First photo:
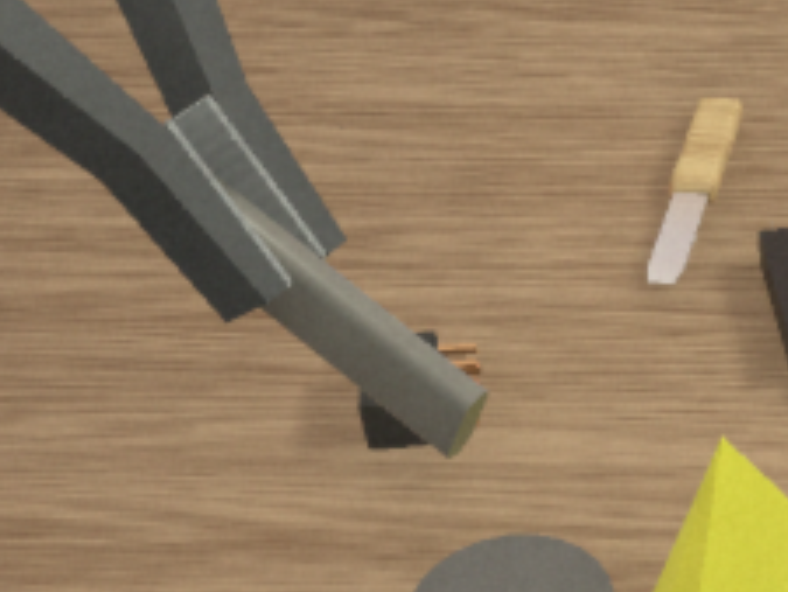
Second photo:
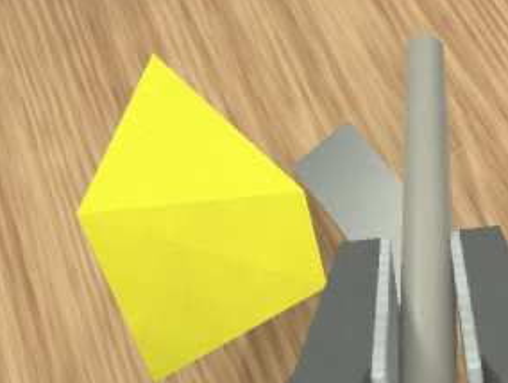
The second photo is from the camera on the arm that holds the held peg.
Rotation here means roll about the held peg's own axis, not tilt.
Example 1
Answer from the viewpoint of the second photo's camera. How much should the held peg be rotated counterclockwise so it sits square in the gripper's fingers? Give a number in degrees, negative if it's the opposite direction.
0
